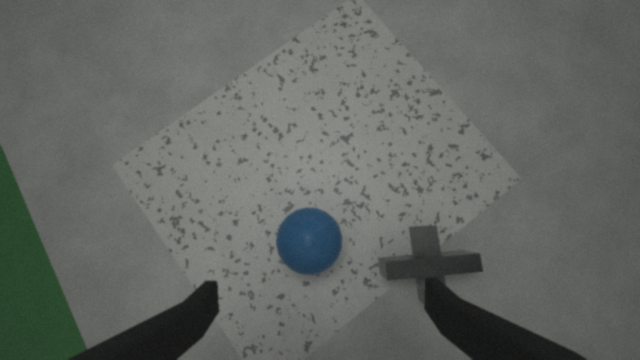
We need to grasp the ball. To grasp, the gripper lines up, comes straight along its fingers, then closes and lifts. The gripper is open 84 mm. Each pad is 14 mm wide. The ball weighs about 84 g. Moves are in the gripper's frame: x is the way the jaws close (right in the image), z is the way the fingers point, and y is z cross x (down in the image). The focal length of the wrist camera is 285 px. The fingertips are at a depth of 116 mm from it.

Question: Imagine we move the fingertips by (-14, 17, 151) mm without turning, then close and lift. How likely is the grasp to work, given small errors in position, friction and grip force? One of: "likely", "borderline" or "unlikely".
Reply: borderline

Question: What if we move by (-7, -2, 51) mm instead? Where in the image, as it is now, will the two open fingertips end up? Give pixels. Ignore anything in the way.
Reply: (236, 249) and (380, 247)

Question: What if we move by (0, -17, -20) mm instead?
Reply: (194, 279) and (447, 276)

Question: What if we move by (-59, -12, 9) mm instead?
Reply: (88, 262) and (281, 259)

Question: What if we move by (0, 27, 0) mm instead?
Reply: (221, 357) and (422, 355)
